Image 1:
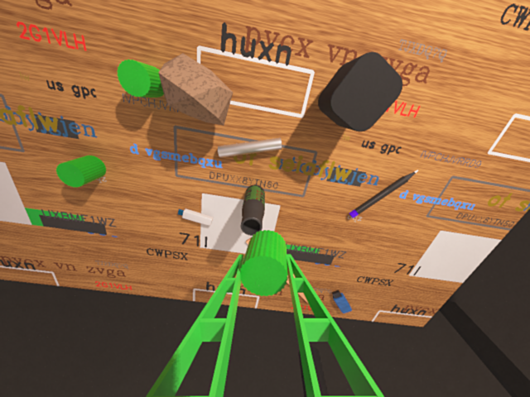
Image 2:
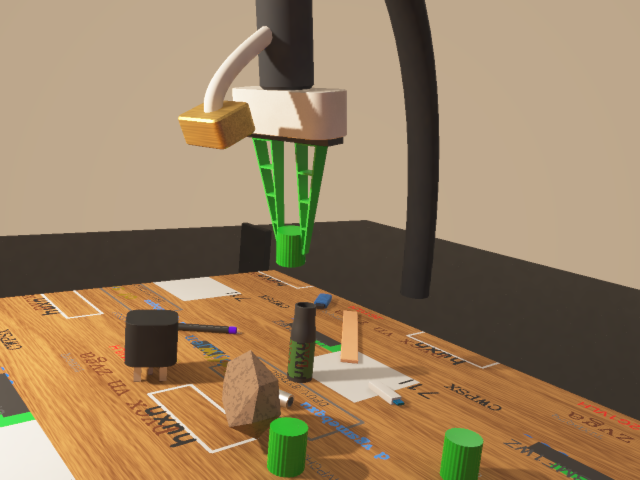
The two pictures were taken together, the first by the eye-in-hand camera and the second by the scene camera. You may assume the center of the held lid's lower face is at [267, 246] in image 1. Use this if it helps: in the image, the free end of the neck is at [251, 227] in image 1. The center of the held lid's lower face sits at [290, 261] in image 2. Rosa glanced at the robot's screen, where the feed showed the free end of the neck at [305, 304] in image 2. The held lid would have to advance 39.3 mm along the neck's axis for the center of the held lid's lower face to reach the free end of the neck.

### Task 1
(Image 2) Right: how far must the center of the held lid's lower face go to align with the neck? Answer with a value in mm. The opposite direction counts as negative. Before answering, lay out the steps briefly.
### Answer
Leading end at [290, 261], neck at [305, 304]
Gap along the axis ≈ 39.3 mm
Pushed straight on, it lands at [287, 303]
Its miss has a component of 18.6 px left
Scale that way ≈ 1.08 px/mm
Offset = 18.6 / 1.08 = 17.2 mm
Answer: 17.2
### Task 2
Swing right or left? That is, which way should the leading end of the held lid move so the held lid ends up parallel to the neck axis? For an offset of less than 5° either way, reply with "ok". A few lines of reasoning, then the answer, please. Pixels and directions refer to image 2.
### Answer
Leading end at [290, 261]
30 mm back along its center line: [291, 231]
If it were straight, that would be at [293, 229]
The difference has a component of 1.5 px left
At about 1.11 px/mm, that's 1.5 / 1.11 = 1.4 mm
Its back end leans asin(1.4 / 30) = 3° that way, so its leading end points right
Answer: ok
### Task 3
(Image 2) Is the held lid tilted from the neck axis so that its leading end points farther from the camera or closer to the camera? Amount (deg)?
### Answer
Farther, 10°
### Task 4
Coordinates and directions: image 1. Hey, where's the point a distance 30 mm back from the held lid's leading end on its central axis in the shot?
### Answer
[263, 275]
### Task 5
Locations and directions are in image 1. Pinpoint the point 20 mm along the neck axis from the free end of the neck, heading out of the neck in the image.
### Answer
[250, 241]
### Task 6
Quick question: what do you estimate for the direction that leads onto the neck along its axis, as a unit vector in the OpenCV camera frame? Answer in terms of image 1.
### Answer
[0.00, -0.44, 0.90]
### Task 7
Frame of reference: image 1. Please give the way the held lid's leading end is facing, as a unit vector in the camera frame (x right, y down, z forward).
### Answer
[0.08, -0.29, 0.95]
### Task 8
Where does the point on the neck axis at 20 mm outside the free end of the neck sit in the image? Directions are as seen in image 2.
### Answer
[307, 284]
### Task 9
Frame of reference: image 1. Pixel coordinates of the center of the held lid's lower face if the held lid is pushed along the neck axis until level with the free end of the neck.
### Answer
[266, 217]
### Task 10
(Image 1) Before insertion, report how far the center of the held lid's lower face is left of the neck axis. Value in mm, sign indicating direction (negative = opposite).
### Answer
-13.1
